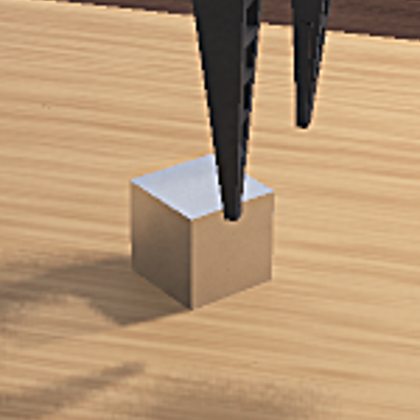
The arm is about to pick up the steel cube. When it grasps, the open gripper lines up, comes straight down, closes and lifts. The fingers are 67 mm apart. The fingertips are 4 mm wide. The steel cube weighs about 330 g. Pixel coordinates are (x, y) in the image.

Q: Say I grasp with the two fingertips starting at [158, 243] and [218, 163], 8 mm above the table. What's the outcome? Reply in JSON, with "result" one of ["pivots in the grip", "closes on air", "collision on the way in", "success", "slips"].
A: {"result": "collision on the way in"}
